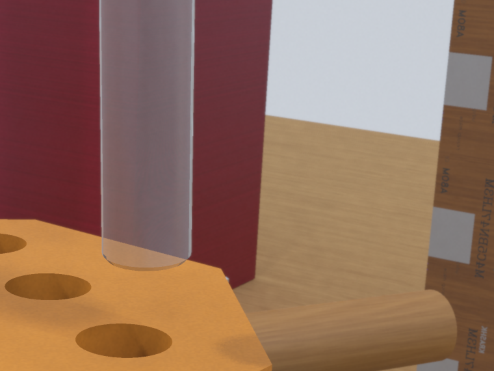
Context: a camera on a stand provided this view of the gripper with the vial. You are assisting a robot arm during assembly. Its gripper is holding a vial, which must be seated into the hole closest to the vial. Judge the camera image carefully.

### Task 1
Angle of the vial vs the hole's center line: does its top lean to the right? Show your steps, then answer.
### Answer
Lower end at (146, 257)
30 mm back along its center line: (146, 98)
If it were straight, that would be at (152, 96)
The difference has a component of 6.0 px to the left
At about 5.6 px/mm, that's 6.0 / 5.6 = 1.1 mm
Its top leans asin(1.1 / 30) = 2° that way, so its lower end points to the right
Answer: no
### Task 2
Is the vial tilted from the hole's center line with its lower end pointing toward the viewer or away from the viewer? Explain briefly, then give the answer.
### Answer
Lower end at (146, 257)
30 mm back along its center line: (146, 98)
If it were straight, that would be at (152, 96)
The difference has a component of 1.4 px toward the viewer
At about 0.9 px/mm, that's 1.4 / 0.9 = 1.6 mm
Its top leans asin(1.6 / 30) = 3° that way, so its lower end points away from the viewer
Answer: away
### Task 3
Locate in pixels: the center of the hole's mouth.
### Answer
(123, 340)
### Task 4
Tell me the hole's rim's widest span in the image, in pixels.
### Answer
97
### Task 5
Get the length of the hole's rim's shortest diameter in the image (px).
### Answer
34
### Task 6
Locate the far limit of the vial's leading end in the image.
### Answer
(146, 244)
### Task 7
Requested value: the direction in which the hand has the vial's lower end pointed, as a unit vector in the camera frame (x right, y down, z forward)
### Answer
[-0.01, 0.95, 0.31]
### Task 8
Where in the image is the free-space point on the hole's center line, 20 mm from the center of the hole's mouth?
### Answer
(127, 238)
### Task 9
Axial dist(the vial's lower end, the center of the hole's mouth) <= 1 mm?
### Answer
no
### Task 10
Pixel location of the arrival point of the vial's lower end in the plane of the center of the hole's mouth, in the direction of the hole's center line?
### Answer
(143, 340)
